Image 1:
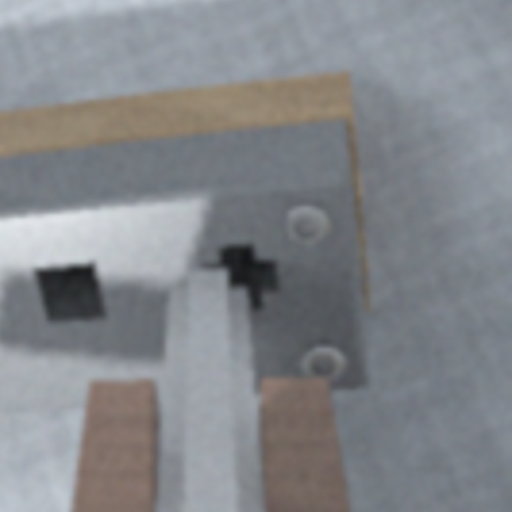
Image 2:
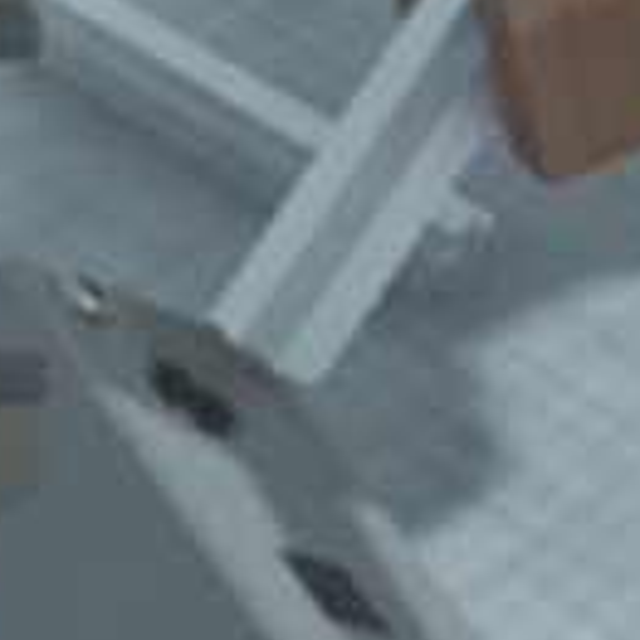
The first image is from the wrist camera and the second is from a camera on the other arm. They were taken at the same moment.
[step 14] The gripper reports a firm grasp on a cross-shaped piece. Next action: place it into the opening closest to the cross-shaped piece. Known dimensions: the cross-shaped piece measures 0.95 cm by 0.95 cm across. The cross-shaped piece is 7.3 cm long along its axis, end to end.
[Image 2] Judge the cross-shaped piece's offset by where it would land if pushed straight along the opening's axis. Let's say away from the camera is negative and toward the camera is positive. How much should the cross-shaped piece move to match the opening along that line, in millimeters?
-2.7 mm
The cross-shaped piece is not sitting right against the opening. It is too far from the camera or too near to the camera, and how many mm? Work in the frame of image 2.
Too near to the camera, by 2.7 mm.
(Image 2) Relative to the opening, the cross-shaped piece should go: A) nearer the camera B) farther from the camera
B
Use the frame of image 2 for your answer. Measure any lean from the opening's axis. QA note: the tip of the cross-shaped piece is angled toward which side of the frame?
Right
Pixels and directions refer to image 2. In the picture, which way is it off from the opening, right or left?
right
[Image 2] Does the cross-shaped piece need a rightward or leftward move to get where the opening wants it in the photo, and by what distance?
Leftward, 2.1 mm
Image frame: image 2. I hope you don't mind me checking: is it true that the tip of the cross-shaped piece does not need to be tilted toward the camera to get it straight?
Yes
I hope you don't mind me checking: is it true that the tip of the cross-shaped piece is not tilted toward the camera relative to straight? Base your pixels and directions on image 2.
No
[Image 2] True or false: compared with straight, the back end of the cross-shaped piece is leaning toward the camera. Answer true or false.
false
